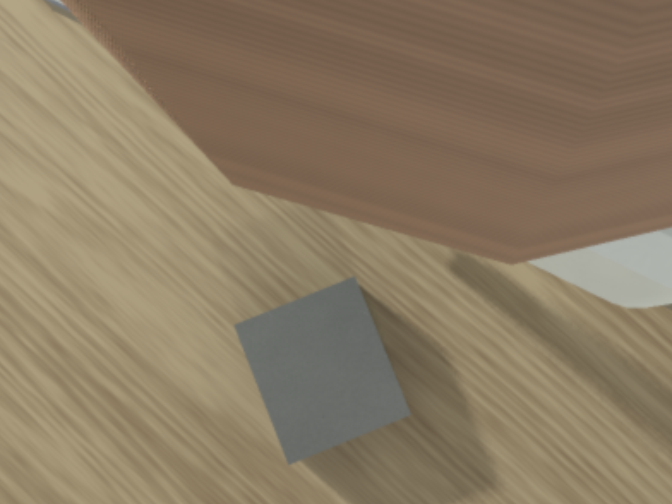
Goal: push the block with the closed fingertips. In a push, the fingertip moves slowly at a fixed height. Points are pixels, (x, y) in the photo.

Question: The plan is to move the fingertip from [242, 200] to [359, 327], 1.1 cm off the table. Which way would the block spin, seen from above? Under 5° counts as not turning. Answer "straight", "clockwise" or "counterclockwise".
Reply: clockwise
